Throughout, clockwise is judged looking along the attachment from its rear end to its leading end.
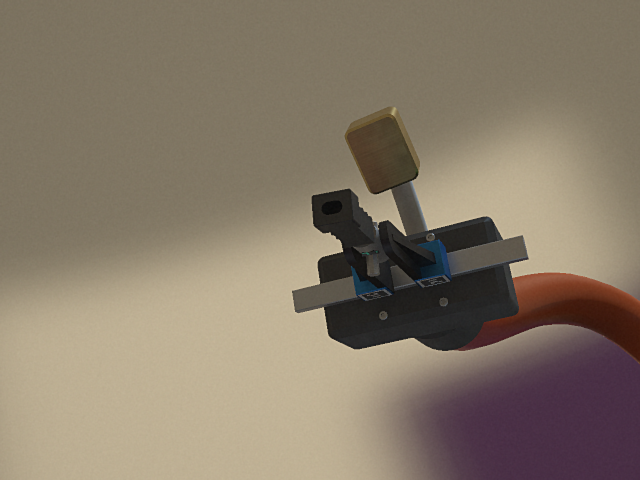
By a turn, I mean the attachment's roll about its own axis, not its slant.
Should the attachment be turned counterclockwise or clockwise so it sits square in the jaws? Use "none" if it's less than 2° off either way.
Clockwise
